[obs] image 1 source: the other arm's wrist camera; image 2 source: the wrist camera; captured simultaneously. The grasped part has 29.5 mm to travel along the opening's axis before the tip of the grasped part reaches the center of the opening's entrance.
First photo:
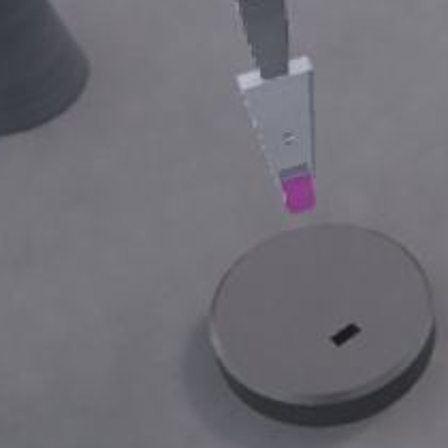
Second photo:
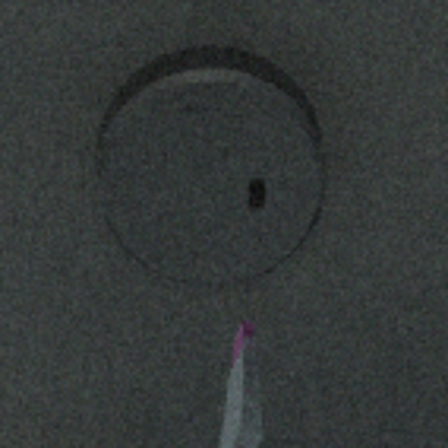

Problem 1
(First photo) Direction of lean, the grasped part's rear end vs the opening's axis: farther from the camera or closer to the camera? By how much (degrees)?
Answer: farther, 4.1°
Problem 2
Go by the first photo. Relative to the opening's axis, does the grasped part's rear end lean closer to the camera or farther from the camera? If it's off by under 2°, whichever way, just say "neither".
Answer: farther
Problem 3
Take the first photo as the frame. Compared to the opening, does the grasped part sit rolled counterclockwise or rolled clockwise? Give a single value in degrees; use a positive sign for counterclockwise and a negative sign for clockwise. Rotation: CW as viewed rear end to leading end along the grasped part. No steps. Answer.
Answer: -21.3
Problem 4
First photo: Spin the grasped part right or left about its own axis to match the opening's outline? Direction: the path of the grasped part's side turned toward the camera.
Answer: right
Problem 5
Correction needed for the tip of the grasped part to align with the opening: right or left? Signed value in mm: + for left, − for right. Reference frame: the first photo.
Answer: -3
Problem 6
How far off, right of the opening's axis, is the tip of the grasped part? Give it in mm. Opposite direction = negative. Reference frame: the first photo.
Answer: -3
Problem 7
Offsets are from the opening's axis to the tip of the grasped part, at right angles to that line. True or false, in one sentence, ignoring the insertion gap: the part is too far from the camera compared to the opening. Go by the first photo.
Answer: True, it is too far from the camera.
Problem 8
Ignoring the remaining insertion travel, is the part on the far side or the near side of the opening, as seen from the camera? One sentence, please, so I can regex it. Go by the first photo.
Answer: It is on the far side.
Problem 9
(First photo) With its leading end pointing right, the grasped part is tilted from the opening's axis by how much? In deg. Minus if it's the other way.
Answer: 0.9
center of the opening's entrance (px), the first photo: (345, 334)
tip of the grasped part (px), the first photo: (301, 209)
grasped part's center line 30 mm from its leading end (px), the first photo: (269, 47)
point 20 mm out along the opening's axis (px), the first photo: (333, 255)
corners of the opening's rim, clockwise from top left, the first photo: (329, 338), (352, 321), (361, 330), (338, 346)
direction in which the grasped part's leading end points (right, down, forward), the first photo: [0.10, 0.68, 0.72]
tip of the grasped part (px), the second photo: (244, 328)
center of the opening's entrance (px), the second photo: (257, 194)
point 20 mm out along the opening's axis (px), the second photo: (263, 273)
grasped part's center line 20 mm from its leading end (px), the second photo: (240, 425)
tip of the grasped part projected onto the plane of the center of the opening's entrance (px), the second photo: (237, 206)
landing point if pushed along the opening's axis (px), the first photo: (323, 329)
